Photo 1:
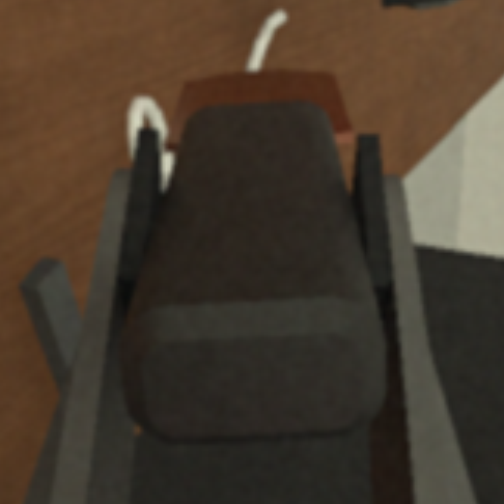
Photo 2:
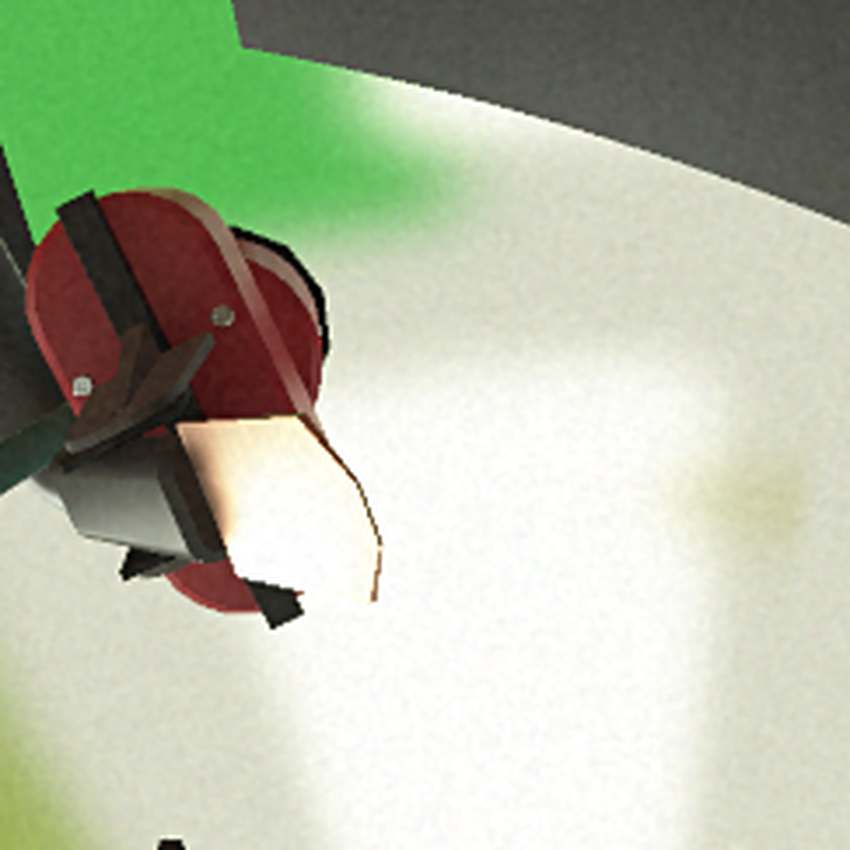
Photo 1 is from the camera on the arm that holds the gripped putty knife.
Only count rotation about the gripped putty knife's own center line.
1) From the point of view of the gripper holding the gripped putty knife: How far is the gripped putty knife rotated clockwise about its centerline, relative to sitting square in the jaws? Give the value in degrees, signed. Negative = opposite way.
-5
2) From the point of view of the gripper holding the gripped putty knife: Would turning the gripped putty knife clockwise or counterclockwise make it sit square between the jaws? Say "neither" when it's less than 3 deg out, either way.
Clockwise
